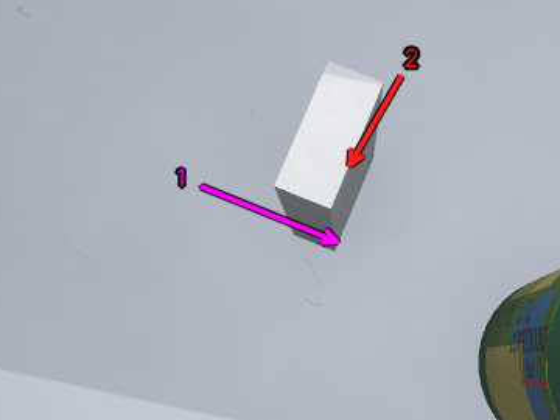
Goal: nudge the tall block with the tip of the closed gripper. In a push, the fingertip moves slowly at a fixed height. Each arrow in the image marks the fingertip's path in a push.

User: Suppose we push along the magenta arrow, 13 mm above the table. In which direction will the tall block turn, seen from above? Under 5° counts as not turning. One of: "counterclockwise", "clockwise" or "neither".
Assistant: counterclockwise
